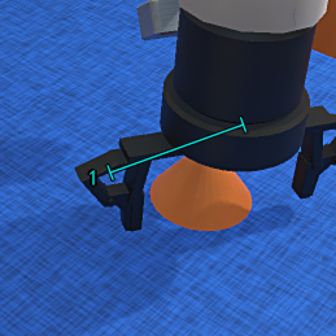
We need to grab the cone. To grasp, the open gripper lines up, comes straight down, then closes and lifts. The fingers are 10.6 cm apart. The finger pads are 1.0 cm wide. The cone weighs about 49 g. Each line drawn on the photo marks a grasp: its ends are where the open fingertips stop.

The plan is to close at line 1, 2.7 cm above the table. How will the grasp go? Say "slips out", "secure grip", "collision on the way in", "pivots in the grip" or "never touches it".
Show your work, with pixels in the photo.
Open fingertips: (110, 172) and (243, 124)
Way in: clear.
Between the pads: nothing. They close 0.3 cm to the side of it.
Answer: never touches it
